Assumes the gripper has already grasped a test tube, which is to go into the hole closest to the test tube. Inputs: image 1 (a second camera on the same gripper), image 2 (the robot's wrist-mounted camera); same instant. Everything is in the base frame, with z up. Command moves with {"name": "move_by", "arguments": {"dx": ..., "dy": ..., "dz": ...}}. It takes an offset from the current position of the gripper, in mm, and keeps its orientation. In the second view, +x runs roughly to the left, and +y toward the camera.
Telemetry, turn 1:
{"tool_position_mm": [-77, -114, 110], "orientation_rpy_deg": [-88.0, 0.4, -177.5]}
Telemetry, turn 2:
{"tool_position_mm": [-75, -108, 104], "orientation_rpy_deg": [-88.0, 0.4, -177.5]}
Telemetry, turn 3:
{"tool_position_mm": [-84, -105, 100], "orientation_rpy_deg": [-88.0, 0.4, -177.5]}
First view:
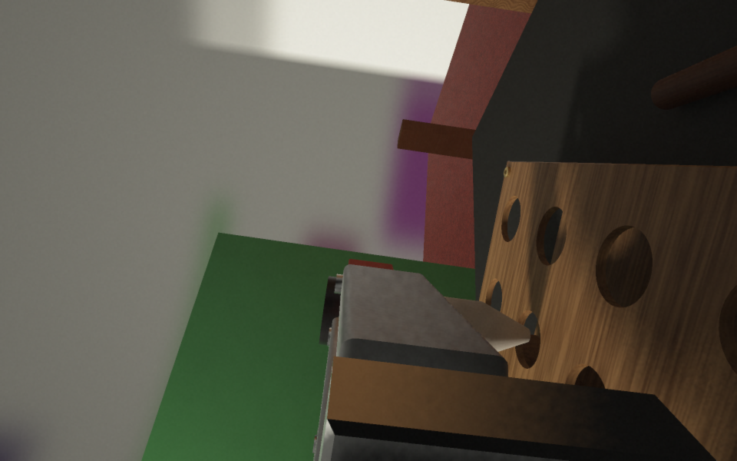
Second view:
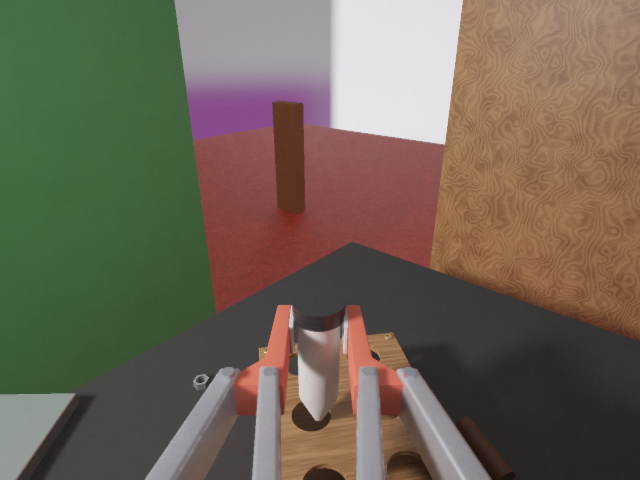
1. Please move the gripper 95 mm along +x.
{"name": "move_by", "arguments": {"dx": 95, "dy": 0, "dz": 0}}

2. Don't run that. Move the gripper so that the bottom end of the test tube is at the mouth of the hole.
{"name": "move_by", "arguments": {"dx": 4, "dy": -3, "dz": -2}}
